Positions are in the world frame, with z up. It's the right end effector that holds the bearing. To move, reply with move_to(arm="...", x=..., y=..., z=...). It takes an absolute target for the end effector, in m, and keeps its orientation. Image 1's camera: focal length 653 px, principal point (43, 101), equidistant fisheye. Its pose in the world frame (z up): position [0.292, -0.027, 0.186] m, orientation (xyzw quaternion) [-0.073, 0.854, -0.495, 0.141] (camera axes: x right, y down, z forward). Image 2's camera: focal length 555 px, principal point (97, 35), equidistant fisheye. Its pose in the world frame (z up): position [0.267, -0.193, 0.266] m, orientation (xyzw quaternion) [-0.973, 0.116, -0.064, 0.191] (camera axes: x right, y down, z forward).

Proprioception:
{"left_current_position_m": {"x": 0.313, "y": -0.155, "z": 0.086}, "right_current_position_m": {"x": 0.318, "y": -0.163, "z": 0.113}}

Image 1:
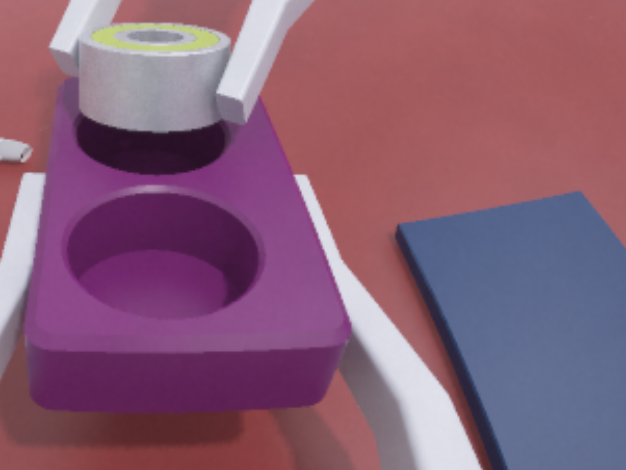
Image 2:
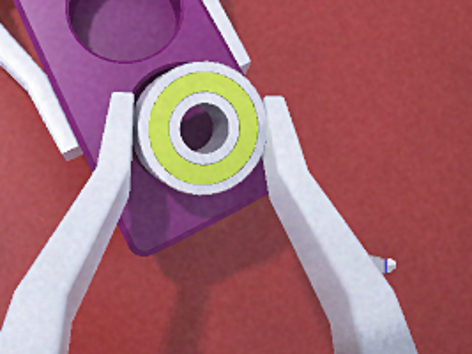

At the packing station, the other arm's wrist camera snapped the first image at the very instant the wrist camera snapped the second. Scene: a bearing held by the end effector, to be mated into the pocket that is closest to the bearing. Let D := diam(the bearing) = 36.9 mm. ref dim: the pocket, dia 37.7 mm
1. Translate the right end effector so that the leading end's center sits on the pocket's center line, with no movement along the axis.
move_to(arm="right", x=0.318, y=-0.160, z=0.113)

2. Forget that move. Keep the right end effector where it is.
move_to(arm="right", x=0.318, y=-0.163, z=0.113)
